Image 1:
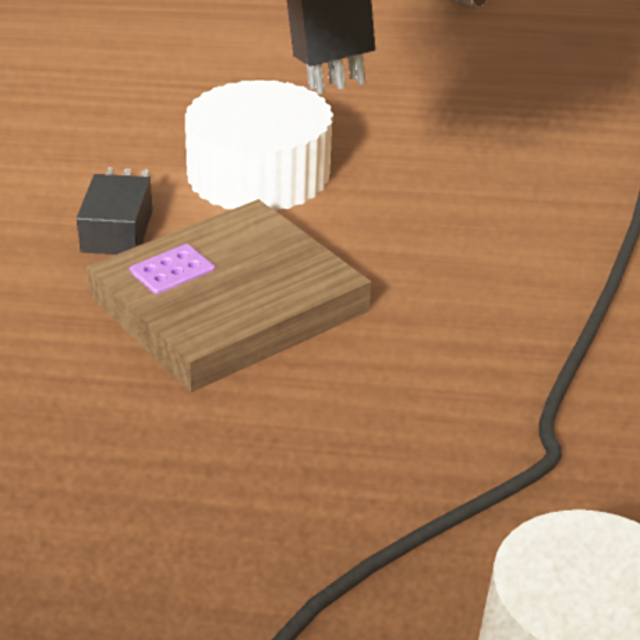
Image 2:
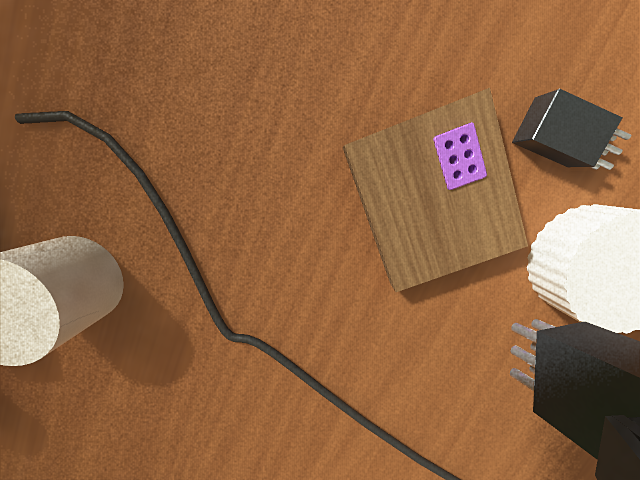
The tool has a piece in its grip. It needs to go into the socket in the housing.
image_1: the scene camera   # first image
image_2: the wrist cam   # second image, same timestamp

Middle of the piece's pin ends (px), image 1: (337, 85)
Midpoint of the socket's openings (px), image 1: (171, 266)
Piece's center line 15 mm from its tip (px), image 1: (330, 19)
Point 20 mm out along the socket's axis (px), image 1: (168, 198)
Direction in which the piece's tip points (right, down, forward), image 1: [0.16, 0.83, 0.54]
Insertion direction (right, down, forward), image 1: [0.03, 0.70, 0.71]
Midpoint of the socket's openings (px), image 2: (461, 157)
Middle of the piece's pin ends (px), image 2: (524, 347)
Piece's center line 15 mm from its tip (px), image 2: (604, 390)
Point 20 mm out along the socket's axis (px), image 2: (495, 153)
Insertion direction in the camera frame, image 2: [0.00, -0.22, 0.98]
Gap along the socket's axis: 44.9 mm
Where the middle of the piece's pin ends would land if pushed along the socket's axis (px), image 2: (442, 277)
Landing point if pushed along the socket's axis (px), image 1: (328, 247)
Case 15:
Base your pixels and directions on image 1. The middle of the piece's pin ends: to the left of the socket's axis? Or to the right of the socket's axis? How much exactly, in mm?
Right, 40.6 mm
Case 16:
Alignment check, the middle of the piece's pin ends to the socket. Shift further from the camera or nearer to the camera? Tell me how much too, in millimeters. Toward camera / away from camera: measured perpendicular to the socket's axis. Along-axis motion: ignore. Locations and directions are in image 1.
Nearer, 7.7 mm
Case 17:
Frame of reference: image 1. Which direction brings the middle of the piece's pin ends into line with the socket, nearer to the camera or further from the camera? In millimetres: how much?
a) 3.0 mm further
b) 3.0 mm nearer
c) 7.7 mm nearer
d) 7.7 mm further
c
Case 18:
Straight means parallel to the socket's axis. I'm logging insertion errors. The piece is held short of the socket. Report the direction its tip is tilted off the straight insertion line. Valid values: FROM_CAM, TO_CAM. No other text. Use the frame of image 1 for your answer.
TO_CAM
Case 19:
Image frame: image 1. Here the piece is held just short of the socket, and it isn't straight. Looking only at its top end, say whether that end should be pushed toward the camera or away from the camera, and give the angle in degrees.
Toward the camera, 12°
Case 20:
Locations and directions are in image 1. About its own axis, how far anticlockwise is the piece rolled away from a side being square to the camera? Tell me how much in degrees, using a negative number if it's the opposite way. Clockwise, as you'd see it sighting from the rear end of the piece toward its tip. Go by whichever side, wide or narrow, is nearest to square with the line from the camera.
19
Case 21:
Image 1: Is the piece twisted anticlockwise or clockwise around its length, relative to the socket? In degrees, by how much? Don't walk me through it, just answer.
Clockwise, 18°
